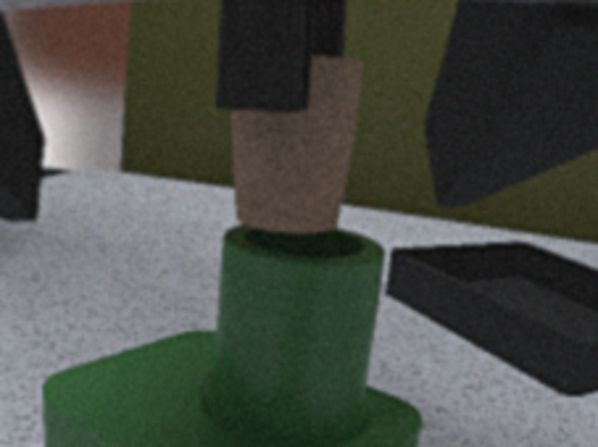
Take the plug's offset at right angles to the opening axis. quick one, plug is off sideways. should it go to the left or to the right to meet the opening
to the right

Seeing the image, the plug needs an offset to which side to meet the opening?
The right
